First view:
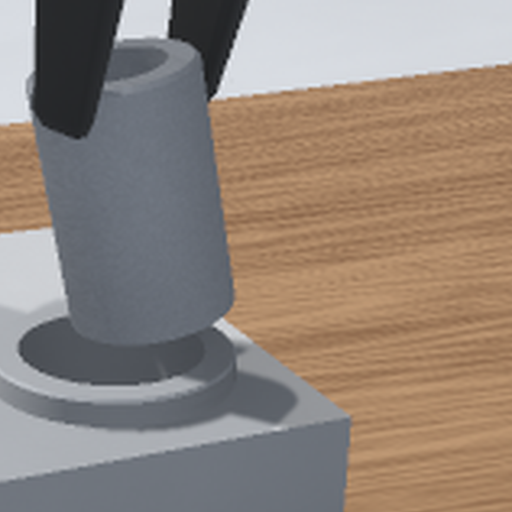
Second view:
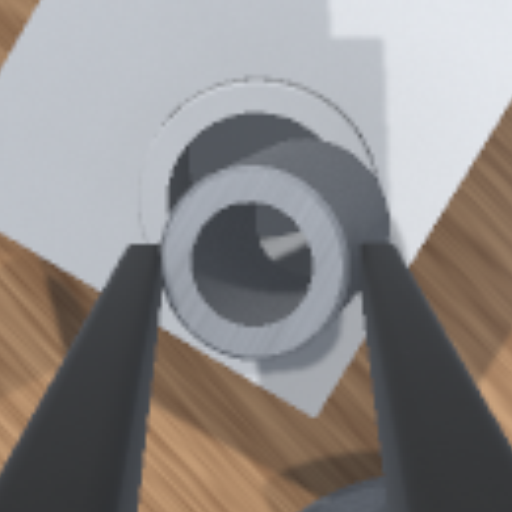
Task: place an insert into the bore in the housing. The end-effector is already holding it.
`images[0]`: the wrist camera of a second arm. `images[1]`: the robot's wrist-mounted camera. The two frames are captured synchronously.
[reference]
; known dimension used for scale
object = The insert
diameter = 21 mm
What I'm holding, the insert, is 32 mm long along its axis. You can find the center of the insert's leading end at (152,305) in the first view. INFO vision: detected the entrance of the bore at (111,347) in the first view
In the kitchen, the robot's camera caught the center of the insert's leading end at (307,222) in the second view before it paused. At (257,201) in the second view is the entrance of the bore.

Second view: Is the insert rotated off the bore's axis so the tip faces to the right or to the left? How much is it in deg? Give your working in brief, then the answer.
Tip at (307,222)
30 mm back along its center line: (255,261)
If it were straight, that would be at (298,291)
The difference has a component of 44.0 px to the left
At about 9.27 px/mm, that's 44.0 / 9.27 = 4.7 mm
Its tail end leans asin(4.7 / 30) = 9° that way, so its tip points to the right
Answer: 9 deg right
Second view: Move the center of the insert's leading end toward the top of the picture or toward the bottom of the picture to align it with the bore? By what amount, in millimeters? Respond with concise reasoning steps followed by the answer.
Tip at (307,222), bore at (257,201)
Gap along the axis ≈ 3.9 mm
Pushed straight in, it lands at (308,214)
Its miss has a component of 11.7 px toward the bottom of the picture
Scale that way ≈ 7.65 px/mm
Offset = 11.7 / 7.65 = 1.5 mm
Answer: 1.5 mm up
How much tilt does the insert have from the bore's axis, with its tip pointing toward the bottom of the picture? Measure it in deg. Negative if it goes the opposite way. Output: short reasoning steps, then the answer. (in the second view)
Tip at (307,222)
30 mm back along its center line: (255,261)
If it were straight, that would be at (298,291)
The difference has a component of 28.1 px toward the top of the picture
At about 9.07 px/mm, that's 28.1 / 9.07 = 3.1 mm
Its tail end leans asin(3.1 / 30) = 6° that way, so its tip points toward the bottom of the picture
Answer: 6
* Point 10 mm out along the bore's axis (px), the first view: (112,271)
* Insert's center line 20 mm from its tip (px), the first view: (127,157)
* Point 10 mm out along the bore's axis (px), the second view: (252,221)
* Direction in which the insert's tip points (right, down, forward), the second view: [0.23, 0.01, 0.97]
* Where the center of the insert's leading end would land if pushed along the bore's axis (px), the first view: (151,334)
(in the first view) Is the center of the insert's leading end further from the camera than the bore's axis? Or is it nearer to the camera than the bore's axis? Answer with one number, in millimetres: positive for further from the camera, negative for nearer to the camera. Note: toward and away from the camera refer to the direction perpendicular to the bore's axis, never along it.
4.5
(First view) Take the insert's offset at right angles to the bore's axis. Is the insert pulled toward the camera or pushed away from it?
pushed
